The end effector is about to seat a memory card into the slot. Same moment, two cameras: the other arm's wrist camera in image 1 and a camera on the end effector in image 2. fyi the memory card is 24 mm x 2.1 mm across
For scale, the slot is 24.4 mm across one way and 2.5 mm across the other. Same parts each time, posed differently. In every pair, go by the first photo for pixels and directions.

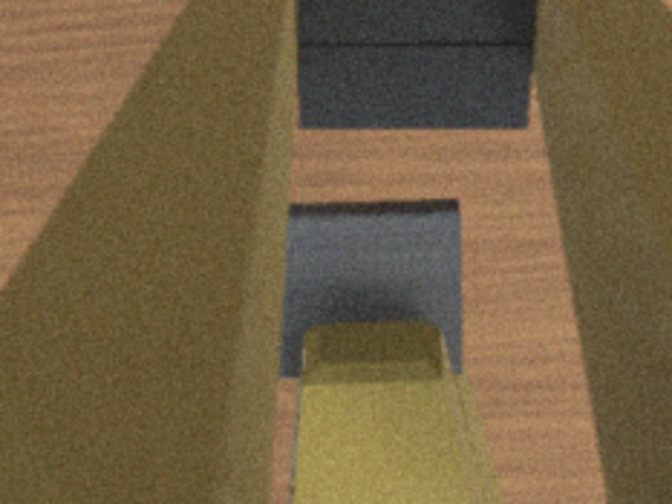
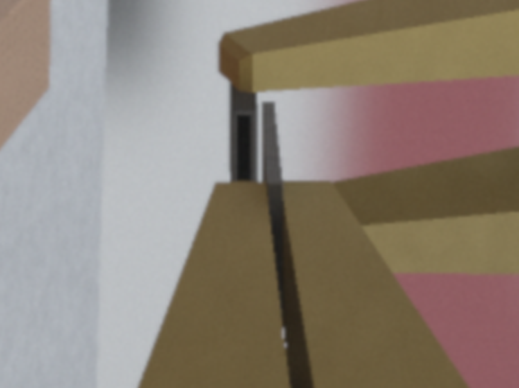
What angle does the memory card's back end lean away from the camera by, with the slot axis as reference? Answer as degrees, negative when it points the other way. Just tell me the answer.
1
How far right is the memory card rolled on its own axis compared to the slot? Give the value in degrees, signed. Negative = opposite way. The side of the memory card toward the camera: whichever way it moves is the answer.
0
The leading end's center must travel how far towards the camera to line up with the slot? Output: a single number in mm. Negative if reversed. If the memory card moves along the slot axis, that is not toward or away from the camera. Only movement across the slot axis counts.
-3.9
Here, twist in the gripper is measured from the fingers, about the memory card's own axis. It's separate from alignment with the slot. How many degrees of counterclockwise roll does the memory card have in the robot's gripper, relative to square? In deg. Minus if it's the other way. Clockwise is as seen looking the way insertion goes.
0
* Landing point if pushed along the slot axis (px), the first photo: [360, 140]
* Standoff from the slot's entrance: 11.5 mm

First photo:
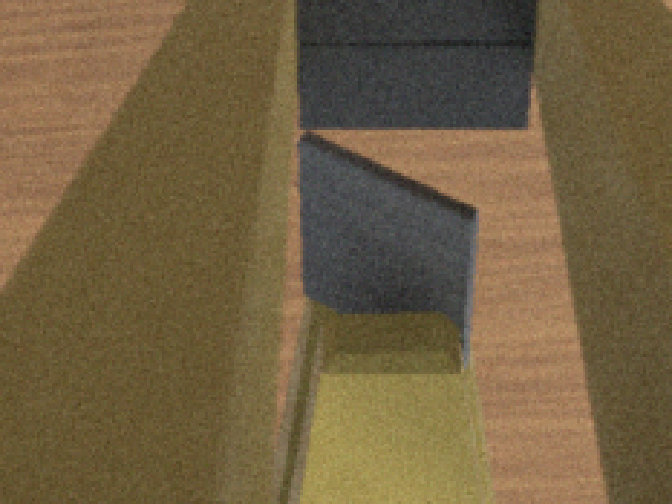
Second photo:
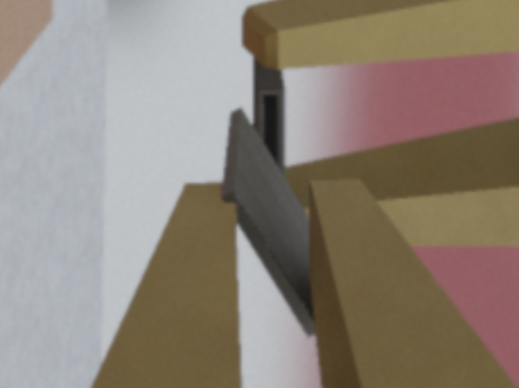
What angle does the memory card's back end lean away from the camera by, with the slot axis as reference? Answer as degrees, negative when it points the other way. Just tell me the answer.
3
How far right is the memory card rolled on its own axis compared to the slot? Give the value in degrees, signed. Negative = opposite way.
-29
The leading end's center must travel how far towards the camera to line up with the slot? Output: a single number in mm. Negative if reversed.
0.0
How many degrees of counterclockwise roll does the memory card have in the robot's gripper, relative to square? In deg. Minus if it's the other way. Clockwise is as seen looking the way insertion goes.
29
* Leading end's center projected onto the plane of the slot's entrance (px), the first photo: [387, 114]
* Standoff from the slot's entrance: 10.2 mm

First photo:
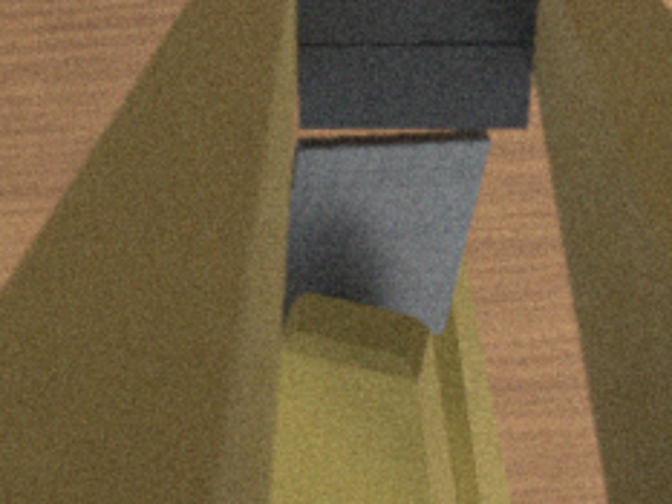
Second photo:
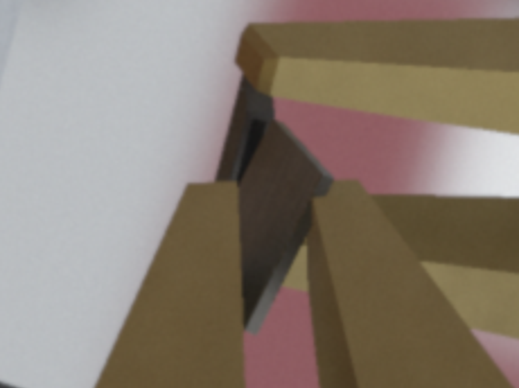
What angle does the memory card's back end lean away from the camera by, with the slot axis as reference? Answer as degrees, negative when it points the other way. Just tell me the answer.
-8
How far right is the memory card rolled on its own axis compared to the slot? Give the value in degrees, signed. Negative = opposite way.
14
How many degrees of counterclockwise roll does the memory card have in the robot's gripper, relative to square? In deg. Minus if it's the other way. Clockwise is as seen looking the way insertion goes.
-28
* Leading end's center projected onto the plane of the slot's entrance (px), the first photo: [396, 115]
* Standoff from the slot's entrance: 3.9 mm
